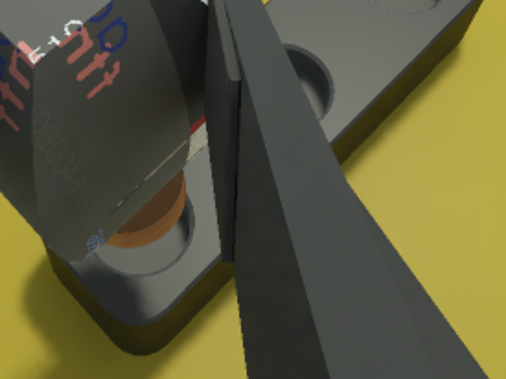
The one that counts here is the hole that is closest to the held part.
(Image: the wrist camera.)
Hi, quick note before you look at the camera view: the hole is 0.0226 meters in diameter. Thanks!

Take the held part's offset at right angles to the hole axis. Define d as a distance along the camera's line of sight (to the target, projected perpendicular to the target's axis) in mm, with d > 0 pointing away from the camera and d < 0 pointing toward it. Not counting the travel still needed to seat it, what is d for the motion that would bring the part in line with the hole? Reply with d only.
7
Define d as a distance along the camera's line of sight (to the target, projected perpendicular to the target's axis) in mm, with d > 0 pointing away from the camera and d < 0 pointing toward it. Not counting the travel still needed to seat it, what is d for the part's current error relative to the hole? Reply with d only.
-7
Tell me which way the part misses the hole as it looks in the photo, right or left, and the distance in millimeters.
Left, 1 millimeter
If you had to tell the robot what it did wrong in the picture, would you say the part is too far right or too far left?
I'd say it's too far left.
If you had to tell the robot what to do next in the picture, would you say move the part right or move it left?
I'd say move it right.
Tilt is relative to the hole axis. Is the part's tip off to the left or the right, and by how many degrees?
The right, 5°
